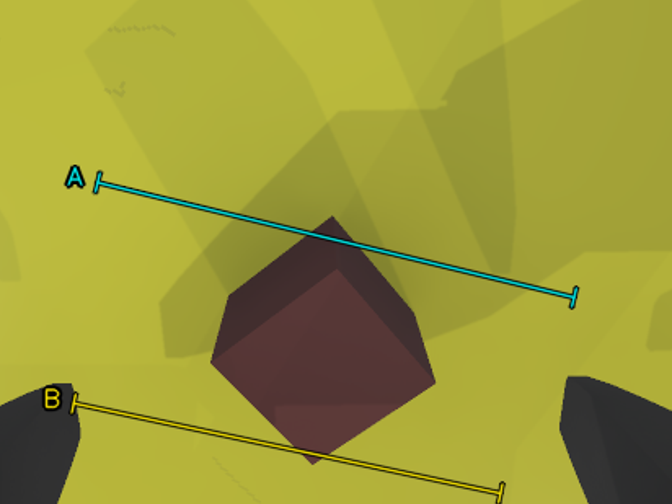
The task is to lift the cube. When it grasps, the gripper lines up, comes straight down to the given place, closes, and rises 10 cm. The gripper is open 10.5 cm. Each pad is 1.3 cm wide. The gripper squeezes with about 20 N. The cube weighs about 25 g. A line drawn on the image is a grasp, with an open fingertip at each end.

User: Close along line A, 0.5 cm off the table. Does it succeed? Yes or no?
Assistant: No
